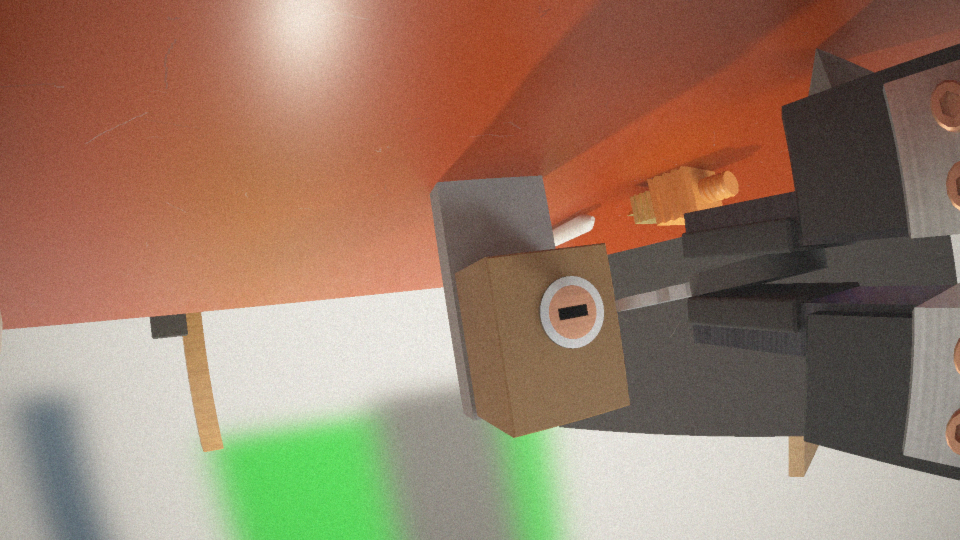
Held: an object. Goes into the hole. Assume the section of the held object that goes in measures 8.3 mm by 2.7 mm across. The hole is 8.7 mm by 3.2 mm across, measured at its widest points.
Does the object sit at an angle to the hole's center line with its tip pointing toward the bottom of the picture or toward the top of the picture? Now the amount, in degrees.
4° down
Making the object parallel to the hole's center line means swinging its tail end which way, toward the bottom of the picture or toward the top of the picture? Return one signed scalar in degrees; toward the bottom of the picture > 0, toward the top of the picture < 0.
4
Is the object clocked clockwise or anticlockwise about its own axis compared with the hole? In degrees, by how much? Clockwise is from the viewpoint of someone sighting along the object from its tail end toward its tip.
2° clockwise
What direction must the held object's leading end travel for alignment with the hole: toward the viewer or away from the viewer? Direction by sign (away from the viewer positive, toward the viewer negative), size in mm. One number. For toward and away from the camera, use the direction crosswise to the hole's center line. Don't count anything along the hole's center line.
-6.7
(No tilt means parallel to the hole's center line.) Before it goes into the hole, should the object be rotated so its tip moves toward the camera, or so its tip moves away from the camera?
It should be rotated so its tip moves away from the camera.
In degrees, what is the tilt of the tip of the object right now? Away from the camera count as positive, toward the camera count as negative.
-6°
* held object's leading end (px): (619, 305)
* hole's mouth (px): (573, 312)
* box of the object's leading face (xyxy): [614, 299, 624, 311]
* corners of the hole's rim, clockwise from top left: (557, 308), (586, 303), (588, 315), (559, 320)
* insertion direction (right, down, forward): [-0.28, 0.13, 0.95]
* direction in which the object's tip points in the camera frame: [-0.36, 0.20, 0.91]
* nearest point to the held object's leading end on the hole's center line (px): (596, 309)
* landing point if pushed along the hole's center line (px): (595, 308)
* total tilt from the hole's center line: 7°
